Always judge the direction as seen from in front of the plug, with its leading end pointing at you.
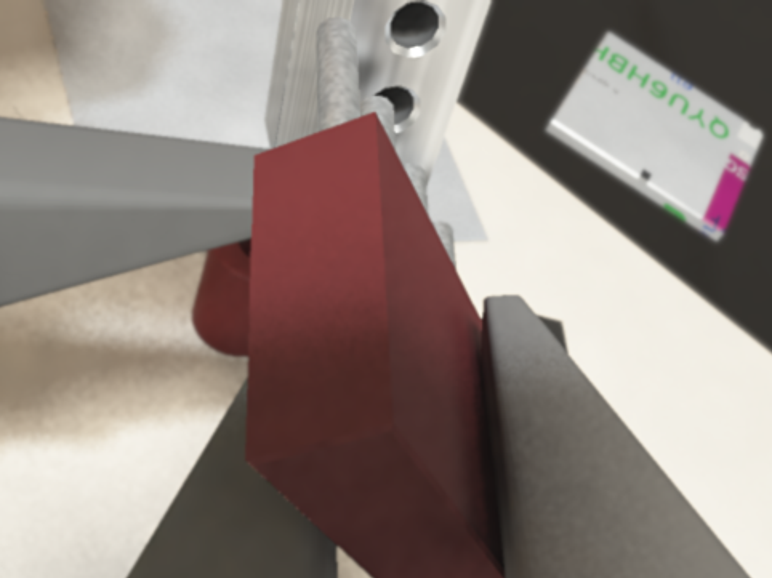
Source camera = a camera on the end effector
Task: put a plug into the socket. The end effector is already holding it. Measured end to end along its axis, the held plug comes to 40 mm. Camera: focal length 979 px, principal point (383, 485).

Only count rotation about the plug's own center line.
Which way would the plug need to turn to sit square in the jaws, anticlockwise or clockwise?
Anticlockwise
